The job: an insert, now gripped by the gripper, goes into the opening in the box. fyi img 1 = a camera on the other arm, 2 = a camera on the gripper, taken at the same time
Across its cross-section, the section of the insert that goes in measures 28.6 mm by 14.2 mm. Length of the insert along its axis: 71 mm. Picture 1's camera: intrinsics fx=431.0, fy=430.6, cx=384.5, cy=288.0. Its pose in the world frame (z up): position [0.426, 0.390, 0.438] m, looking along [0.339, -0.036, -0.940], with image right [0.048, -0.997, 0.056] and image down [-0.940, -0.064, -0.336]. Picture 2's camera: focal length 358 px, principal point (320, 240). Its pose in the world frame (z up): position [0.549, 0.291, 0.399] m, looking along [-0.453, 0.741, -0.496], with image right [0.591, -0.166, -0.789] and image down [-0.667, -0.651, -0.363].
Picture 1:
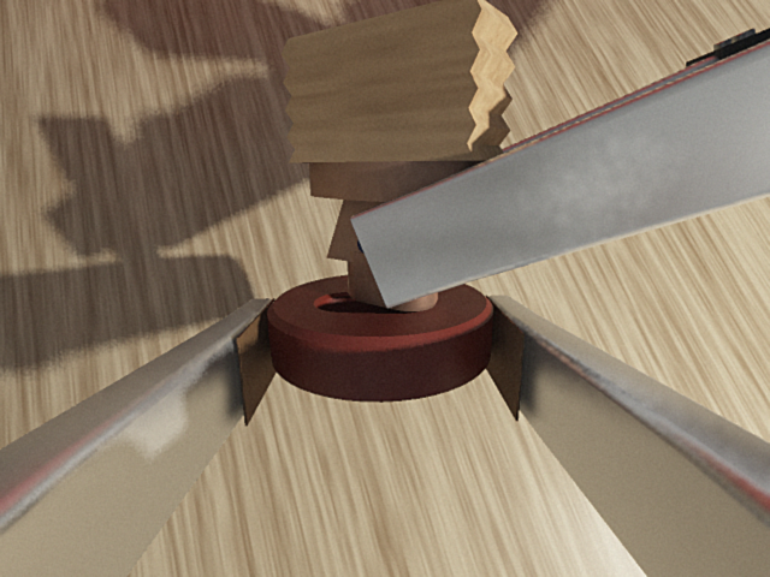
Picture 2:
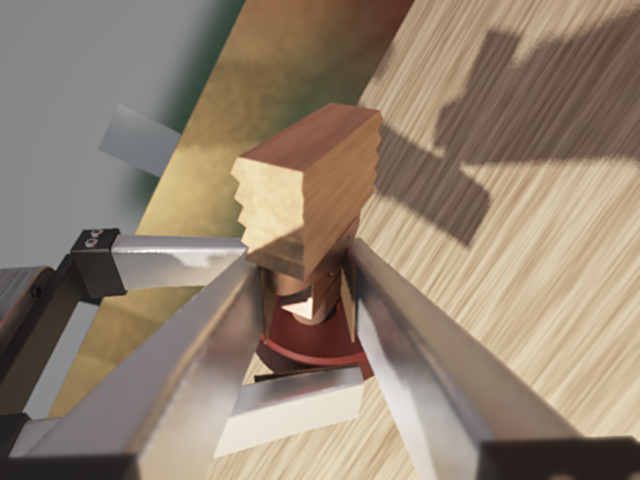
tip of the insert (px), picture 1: (391, 299)
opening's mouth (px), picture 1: (372, 301)
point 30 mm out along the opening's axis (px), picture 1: (370, 197)
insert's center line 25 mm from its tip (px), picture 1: (390, 214)
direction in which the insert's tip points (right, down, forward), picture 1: [0.01, 0.96, 0.28]
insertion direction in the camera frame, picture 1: [0.02, 0.96, 0.27]
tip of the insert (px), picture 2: (318, 300)
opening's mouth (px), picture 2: (314, 291)
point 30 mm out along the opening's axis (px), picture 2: (313, 233)
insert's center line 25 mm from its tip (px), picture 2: (318, 252)
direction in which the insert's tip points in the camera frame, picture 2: [-0.01, 0.80, 0.60]
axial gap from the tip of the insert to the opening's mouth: 0.3 mm
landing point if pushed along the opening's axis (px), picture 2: (318, 300)
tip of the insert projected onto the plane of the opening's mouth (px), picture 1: (391, 300)
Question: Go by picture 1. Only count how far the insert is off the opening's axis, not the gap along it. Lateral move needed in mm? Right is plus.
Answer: -5.5 mm
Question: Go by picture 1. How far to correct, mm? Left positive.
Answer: 5.5 mm
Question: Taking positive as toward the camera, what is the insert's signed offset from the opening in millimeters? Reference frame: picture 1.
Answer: -1.0 mm
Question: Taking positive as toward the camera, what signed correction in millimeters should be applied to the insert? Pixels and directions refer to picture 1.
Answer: +1.0 mm
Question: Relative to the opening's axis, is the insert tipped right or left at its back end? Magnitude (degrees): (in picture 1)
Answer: 0.4° right
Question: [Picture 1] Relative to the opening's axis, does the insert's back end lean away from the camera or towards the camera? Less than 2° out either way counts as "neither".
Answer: neither
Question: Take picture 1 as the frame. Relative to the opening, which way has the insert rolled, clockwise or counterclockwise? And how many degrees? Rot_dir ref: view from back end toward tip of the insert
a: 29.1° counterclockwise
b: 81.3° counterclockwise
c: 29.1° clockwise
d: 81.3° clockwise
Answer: c
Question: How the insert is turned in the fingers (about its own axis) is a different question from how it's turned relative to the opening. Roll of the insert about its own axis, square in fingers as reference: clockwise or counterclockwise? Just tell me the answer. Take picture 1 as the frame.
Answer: clockwise
